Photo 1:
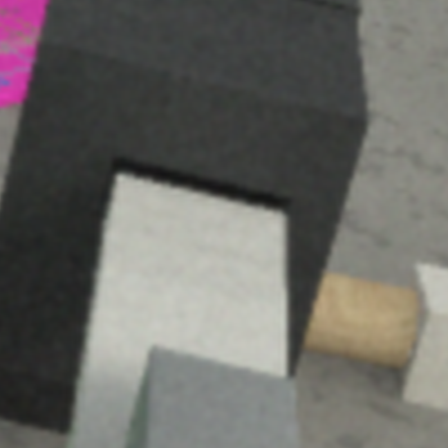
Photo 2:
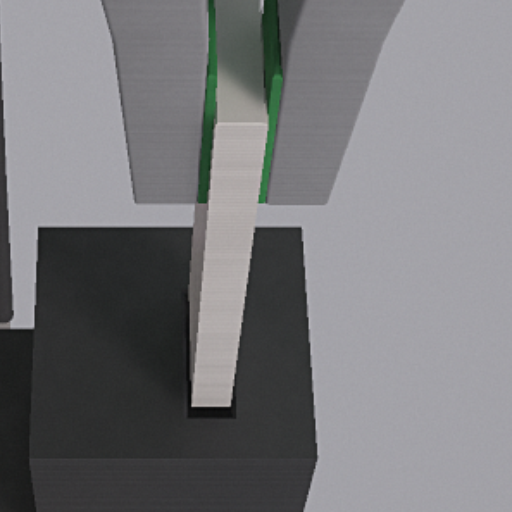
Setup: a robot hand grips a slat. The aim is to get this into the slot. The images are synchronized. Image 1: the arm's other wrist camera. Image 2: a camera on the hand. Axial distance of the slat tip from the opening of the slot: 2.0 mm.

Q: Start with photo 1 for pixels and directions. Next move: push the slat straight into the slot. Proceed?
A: Yes. It's lined up and straight, so push it straight in.
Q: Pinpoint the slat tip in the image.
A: (195, 215)
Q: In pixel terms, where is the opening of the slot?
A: (193, 205)
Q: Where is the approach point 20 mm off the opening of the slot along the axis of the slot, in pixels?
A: (186, 299)
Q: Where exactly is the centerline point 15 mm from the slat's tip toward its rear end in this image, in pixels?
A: (189, 285)
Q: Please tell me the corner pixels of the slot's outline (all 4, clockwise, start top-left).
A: (113, 159), (286, 201), (272, 251), (100, 210)
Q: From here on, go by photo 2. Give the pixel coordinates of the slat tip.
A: (209, 347)
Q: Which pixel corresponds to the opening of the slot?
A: (208, 352)
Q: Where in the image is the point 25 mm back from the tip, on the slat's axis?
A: (218, 248)
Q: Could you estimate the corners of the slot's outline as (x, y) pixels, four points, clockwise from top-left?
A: (184, 291), (228, 291), (232, 415), (187, 415)
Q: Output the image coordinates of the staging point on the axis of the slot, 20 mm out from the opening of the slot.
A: (215, 277)
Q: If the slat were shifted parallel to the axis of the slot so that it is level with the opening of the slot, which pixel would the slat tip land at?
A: (208, 354)
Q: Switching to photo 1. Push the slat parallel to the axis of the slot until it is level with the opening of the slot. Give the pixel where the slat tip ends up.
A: (195, 206)
